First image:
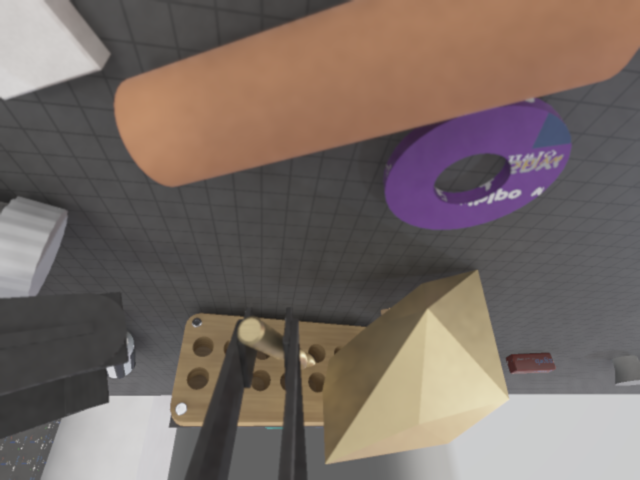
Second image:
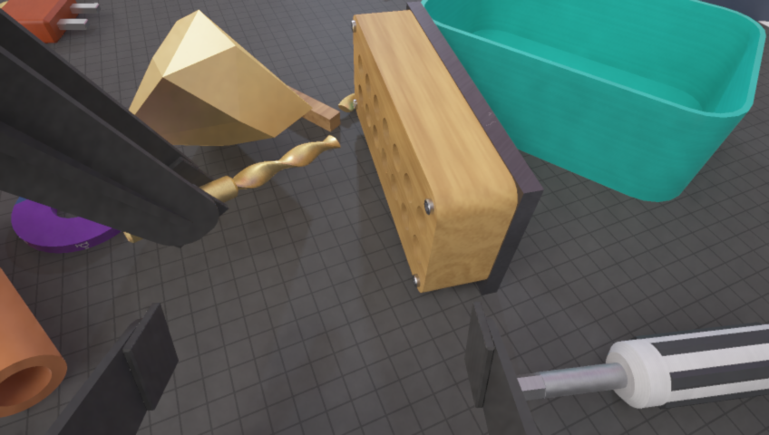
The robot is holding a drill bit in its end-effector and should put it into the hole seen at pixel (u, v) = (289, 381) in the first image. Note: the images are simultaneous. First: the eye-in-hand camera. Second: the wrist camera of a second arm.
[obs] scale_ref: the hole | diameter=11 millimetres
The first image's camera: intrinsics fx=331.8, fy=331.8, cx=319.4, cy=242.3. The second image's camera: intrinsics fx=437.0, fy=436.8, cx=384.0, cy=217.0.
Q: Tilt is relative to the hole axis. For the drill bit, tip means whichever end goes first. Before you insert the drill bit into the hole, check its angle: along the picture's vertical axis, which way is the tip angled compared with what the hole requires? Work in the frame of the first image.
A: Up
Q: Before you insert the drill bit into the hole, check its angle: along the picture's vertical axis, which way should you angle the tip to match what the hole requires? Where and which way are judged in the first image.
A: Down
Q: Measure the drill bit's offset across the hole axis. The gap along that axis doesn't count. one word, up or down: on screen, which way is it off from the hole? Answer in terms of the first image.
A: up
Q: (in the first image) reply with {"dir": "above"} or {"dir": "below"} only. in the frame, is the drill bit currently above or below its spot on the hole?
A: {"dir": "above"}
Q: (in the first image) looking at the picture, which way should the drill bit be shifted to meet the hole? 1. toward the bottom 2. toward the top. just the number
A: 1
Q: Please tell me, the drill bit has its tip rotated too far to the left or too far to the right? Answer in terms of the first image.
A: Too far to the right.
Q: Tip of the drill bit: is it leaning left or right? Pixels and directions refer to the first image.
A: Right.
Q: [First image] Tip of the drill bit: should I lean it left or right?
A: Left.
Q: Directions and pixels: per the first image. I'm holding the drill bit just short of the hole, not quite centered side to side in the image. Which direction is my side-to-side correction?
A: Leftward.
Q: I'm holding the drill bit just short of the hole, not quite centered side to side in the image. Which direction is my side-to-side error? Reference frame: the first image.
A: Rightward.
